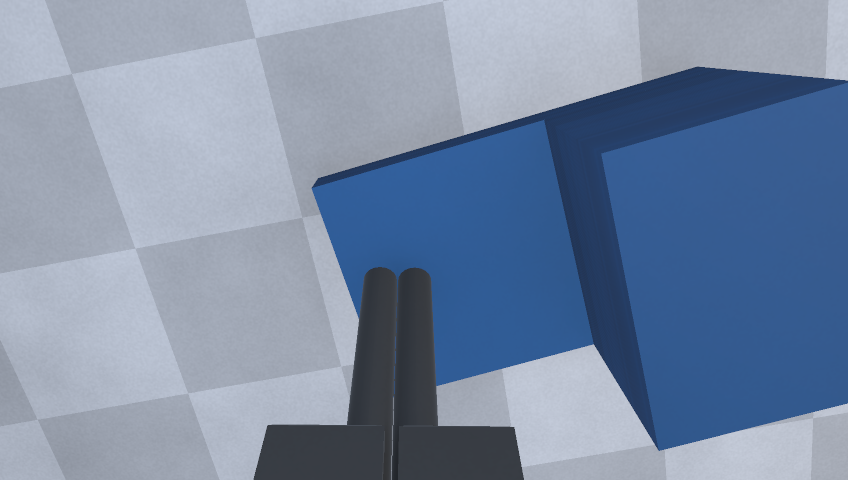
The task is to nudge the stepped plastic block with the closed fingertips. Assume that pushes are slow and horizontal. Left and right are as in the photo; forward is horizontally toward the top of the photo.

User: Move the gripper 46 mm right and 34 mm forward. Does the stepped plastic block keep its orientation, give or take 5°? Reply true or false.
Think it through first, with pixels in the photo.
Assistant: The push goes from (397, 289) to (608, 142).
In the photo, it goes mostly right.
The center of mass is at (624, 243). Projected to the push's height, it's at (612, 232).
The push's line passes above the center of mass.
Pushing right, above the center of mass, turns it clockwise.
Answer: false
